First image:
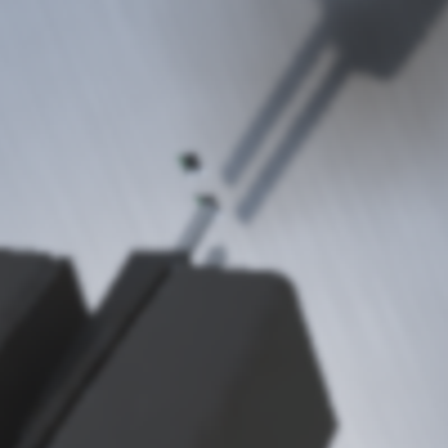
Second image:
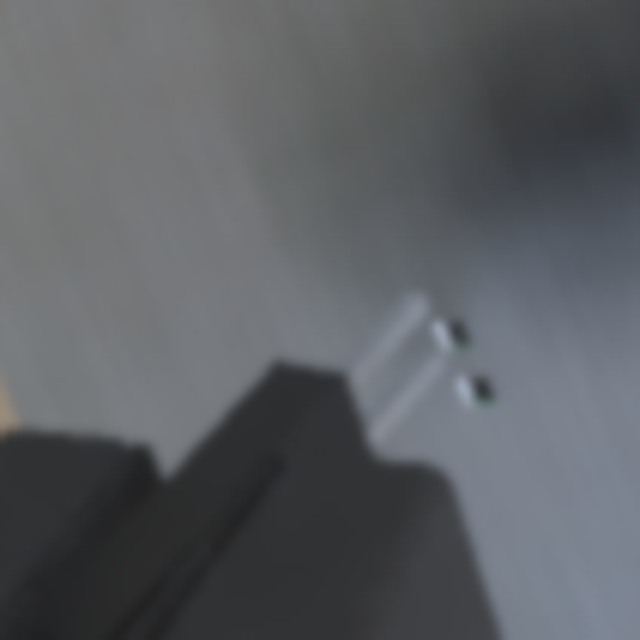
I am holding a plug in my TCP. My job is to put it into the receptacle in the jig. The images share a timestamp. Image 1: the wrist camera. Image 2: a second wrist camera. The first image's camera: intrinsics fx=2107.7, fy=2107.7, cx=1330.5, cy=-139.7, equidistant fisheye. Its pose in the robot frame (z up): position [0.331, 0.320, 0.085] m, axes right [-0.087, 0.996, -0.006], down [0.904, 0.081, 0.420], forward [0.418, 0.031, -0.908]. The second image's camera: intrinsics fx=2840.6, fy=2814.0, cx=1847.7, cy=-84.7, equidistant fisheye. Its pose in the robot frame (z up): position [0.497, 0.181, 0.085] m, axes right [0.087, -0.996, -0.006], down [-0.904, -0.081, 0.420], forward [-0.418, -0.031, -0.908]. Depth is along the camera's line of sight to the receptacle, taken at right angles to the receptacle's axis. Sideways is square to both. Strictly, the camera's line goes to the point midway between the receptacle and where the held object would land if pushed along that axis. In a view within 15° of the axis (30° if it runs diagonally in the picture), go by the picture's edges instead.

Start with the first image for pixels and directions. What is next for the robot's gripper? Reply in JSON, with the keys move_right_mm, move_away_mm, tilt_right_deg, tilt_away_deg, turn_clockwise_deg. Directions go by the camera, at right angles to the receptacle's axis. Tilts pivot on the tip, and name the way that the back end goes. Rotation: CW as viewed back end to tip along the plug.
{"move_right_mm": -2.8, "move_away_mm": -1.3, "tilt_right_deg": -4, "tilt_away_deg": 8, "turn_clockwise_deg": -8}
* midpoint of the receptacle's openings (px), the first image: [199, 185]
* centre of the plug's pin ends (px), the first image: [214, 230]
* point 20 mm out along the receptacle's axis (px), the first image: [70, 354]
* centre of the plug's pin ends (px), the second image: [427, 328]
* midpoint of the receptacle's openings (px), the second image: [466, 364]
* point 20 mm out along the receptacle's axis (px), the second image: [303, 597]
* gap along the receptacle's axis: 0.1 cm
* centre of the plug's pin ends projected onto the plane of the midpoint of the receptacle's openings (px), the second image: [436, 315]
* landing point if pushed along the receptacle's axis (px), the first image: [221, 220]
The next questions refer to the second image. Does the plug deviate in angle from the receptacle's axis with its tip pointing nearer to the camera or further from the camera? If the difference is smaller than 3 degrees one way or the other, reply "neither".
nearer
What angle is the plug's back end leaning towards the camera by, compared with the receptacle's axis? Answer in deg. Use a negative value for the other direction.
-8
